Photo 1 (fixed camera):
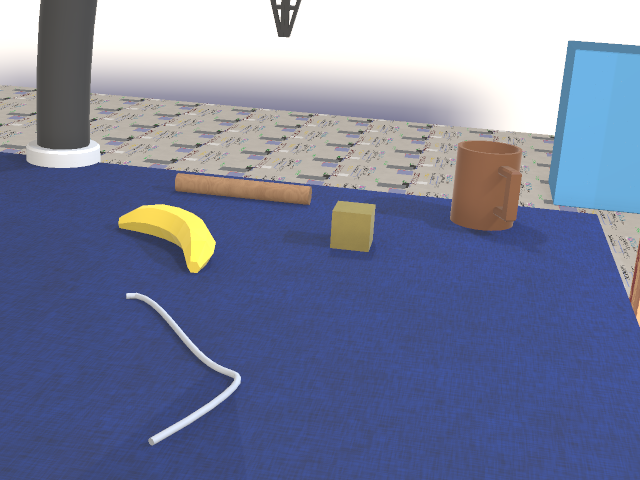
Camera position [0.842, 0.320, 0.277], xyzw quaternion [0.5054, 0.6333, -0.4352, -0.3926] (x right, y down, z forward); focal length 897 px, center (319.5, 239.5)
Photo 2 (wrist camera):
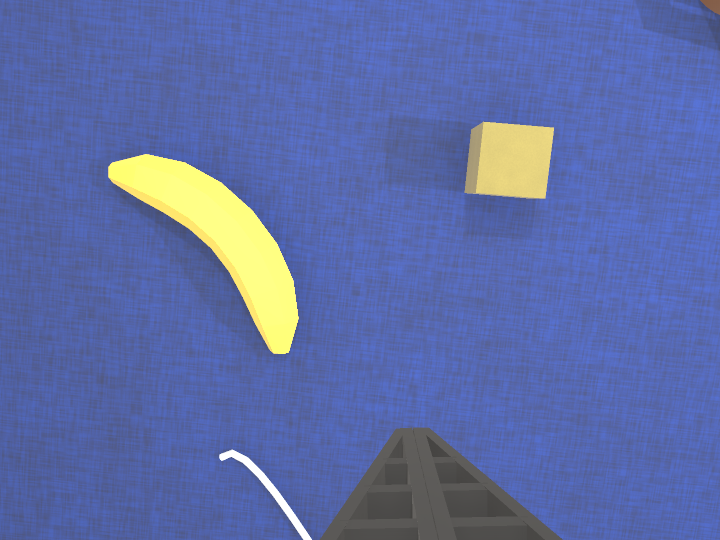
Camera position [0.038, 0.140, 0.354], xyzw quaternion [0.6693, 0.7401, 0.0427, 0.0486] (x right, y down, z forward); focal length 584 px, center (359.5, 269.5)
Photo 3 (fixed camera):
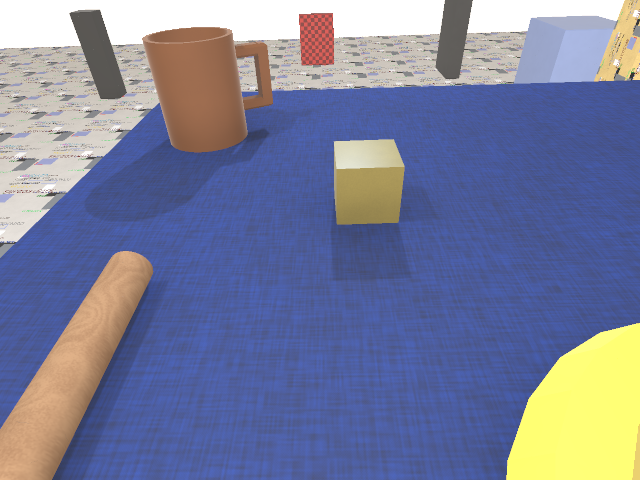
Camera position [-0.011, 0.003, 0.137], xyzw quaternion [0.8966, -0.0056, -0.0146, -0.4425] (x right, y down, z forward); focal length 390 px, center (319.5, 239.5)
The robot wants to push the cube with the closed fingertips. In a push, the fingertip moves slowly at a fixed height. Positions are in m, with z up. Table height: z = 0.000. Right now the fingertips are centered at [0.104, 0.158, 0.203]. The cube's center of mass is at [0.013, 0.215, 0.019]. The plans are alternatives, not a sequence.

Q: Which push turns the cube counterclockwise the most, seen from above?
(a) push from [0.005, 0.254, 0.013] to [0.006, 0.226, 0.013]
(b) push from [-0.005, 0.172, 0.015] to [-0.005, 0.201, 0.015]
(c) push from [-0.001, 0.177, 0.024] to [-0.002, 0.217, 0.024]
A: (a)

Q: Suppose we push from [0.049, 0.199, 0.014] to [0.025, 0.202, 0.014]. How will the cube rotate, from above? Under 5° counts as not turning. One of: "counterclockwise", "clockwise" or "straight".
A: clockwise

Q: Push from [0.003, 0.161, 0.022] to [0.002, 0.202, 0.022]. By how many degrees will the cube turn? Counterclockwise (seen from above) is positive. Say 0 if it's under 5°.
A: -12
